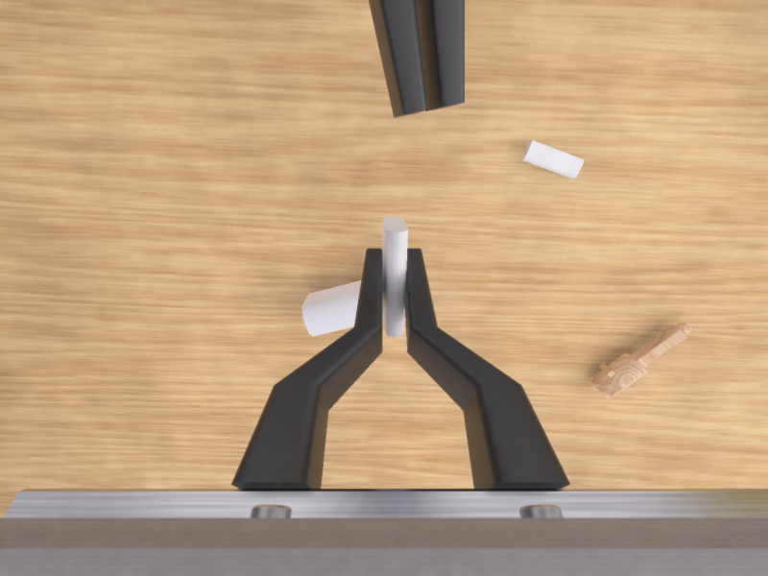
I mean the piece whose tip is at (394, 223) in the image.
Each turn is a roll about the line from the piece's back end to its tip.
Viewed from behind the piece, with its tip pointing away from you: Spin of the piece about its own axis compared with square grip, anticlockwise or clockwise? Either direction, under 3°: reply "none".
Clockwise
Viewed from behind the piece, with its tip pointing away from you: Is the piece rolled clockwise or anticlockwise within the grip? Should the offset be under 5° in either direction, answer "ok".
Clockwise
